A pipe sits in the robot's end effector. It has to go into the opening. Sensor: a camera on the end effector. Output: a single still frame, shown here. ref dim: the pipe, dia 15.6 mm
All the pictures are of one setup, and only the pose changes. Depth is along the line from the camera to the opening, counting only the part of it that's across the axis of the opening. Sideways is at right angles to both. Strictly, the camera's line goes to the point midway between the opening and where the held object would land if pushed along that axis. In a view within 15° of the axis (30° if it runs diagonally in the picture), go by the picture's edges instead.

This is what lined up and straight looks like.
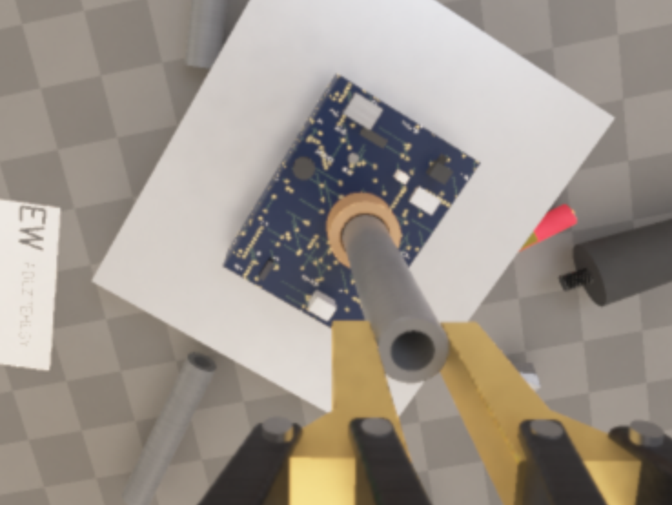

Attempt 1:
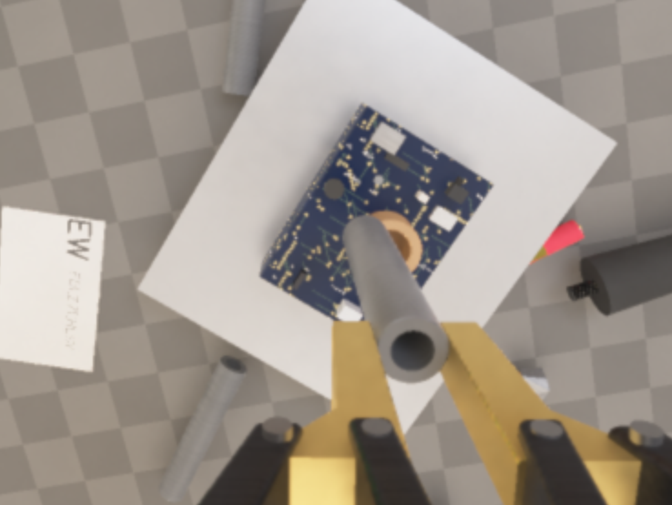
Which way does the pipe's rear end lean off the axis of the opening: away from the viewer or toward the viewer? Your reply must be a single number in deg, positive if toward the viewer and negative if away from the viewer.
-1
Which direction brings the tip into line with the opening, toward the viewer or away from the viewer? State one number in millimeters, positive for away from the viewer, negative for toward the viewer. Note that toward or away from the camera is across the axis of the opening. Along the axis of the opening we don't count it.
+15.6
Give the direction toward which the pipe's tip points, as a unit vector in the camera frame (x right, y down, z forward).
[0.01, -0.23, 0.97]

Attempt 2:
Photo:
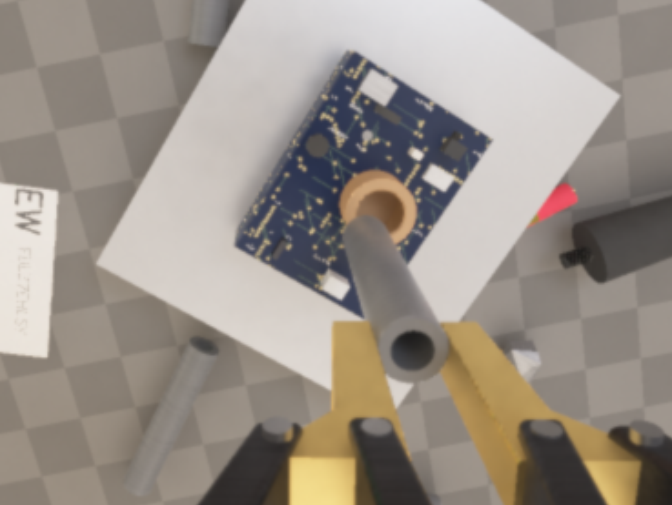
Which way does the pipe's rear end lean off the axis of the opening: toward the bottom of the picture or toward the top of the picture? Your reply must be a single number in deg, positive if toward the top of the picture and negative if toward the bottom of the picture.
+1
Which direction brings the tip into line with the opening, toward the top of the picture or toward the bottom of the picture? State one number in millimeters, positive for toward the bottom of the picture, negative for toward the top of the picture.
-7.9
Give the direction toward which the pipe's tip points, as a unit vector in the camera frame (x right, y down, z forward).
[0.01, -0.23, 0.97]

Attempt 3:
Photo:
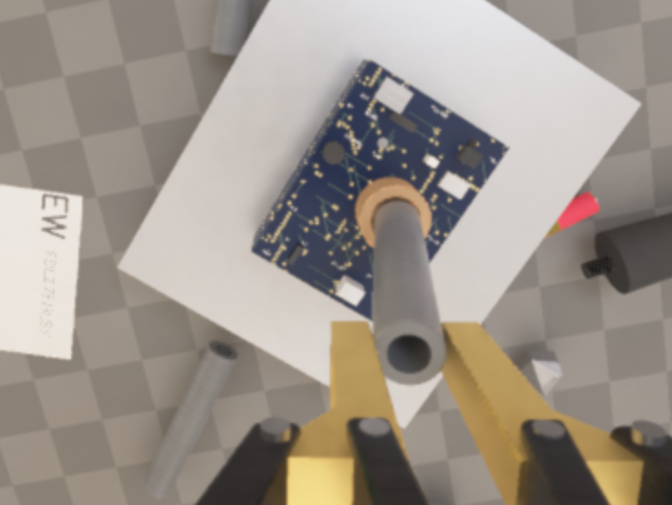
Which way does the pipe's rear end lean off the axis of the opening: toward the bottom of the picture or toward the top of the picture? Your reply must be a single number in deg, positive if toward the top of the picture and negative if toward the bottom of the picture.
-4
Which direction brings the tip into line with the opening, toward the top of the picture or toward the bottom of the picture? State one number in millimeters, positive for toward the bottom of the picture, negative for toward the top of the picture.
+0.1
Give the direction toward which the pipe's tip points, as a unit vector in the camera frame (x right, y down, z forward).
[0.15, -0.29, 0.95]

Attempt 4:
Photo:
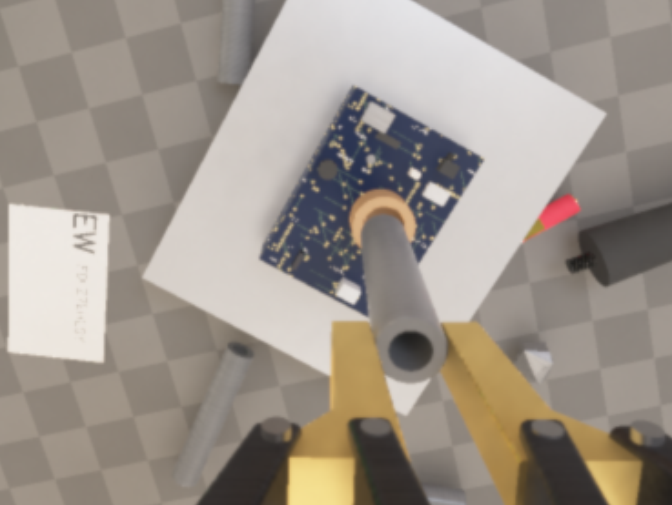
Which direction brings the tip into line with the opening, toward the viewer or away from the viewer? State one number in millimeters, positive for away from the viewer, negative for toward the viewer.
+6.1
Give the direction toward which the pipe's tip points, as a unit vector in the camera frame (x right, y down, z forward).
[0.09, -0.23, 0.97]

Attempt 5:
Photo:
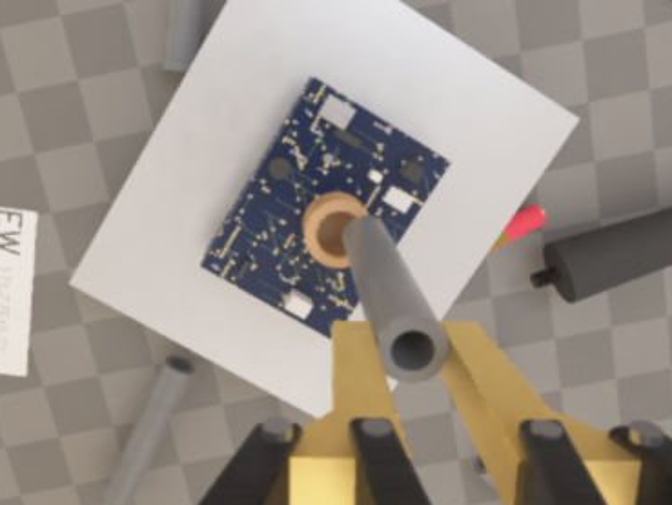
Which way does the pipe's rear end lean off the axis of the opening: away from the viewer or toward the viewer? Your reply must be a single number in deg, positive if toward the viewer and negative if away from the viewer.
0
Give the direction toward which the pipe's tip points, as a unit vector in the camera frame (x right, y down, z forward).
[0.01, -0.23, 0.97]

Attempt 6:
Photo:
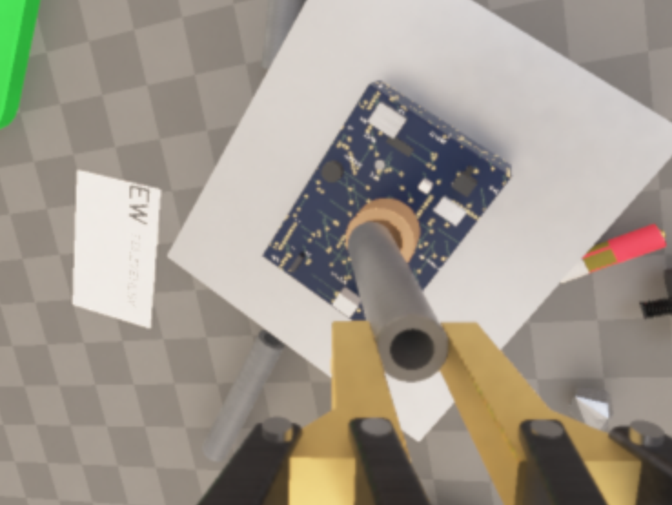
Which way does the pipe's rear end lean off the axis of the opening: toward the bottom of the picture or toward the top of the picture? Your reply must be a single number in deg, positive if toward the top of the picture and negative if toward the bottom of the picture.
+4
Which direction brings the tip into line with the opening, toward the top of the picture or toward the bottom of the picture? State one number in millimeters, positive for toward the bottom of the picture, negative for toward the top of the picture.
+1.9
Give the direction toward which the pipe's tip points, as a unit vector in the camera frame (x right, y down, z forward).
[0.03, -0.20, 0.98]

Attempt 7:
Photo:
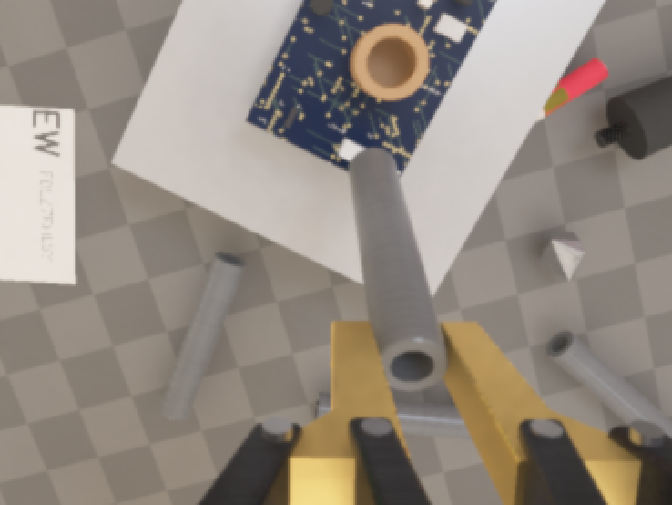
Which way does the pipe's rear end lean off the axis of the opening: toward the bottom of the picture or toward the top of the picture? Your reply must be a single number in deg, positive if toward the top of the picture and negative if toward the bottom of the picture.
-20
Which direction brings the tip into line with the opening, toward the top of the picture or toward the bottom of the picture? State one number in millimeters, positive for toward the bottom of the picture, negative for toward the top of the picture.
-34.1
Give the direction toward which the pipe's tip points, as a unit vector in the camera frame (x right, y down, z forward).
[0.02, -0.53, 0.85]
